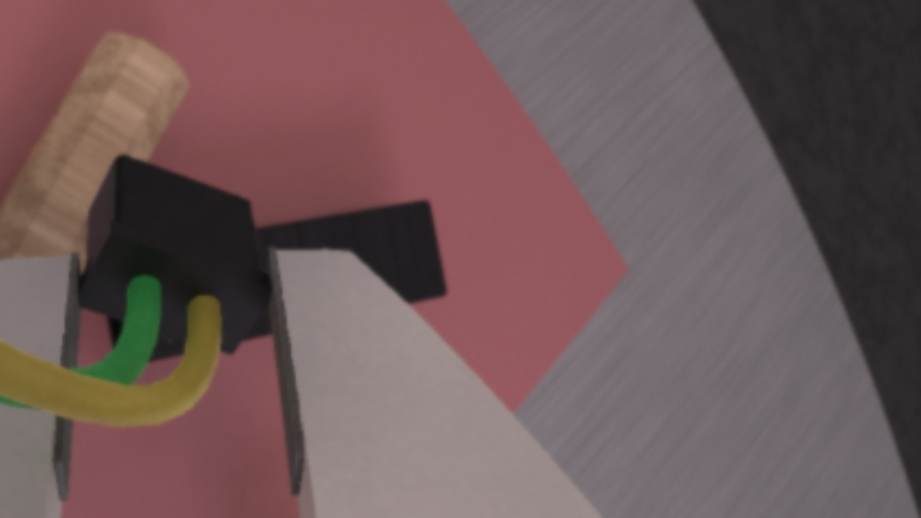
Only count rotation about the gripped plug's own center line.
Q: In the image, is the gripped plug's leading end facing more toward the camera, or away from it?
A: Away

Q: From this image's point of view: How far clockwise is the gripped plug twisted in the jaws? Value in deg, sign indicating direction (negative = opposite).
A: 26.0

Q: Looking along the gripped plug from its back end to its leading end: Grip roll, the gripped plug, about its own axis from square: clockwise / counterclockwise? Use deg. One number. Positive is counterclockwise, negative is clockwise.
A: -26.0

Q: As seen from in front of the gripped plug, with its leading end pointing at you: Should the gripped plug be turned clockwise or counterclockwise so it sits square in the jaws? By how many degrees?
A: 26.0° clockwise

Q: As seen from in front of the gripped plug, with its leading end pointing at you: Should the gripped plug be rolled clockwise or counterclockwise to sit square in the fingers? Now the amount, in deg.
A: 26.0° clockwise
